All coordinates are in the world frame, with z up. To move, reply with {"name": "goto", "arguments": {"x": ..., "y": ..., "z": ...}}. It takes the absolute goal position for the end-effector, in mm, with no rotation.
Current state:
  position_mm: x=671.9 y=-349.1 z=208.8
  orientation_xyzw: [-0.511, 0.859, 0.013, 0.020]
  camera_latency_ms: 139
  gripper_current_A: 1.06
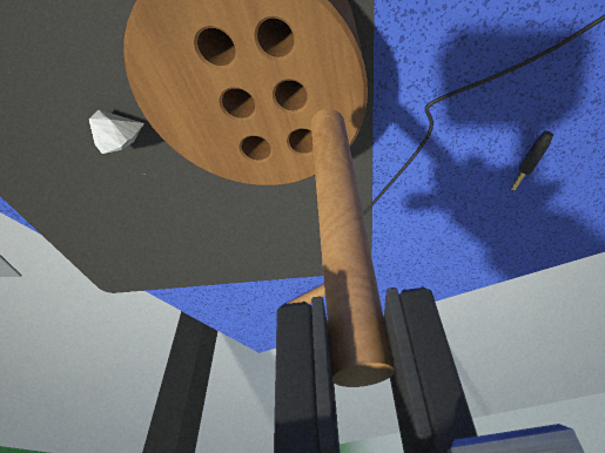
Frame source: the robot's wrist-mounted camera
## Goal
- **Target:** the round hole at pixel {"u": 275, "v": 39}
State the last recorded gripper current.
1.06 A
